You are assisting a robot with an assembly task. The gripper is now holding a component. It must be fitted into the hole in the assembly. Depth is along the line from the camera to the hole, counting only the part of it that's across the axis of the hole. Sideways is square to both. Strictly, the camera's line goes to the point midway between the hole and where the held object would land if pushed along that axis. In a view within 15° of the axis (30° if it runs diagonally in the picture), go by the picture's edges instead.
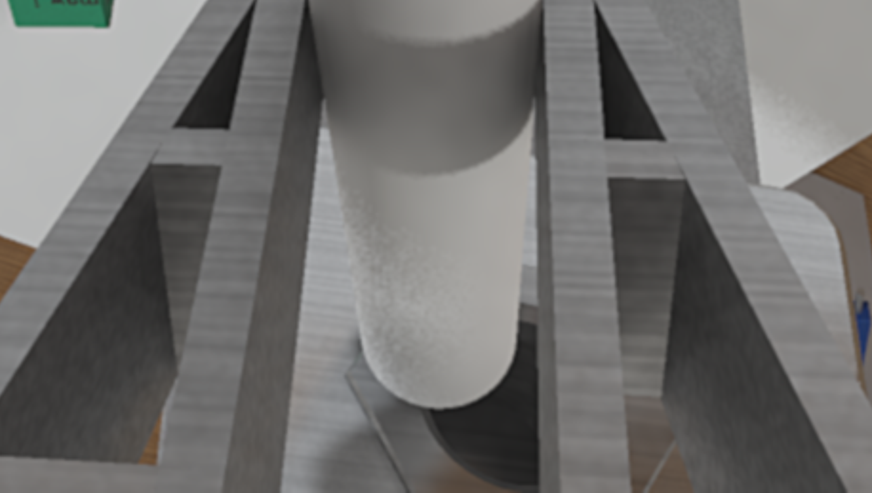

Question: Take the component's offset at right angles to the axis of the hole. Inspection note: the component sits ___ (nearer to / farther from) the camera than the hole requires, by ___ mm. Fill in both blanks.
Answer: Farther from, 1 mm

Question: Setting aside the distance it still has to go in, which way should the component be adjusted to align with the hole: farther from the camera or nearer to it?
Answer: Nearer

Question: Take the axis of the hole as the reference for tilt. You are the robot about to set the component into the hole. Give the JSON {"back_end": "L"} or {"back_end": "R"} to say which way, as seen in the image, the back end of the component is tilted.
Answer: {"back_end": "L"}

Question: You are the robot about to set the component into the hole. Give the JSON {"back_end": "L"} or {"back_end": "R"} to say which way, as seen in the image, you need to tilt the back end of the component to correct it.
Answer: {"back_end": "R"}

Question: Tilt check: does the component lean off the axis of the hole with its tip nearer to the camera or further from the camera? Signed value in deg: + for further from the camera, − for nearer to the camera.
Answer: 14

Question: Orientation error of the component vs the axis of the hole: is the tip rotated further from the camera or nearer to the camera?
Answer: further
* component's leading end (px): (438, 333)
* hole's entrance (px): (519, 393)
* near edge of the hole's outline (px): (484, 467)
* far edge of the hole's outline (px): (552, 324)
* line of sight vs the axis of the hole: 30°
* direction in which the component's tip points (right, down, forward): [0.14, 0.47, 0.87]
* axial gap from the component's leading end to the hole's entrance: 3 mm
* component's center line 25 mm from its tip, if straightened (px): (489, 217)
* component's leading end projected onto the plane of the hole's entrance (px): (433, 343)
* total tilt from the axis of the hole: 16°
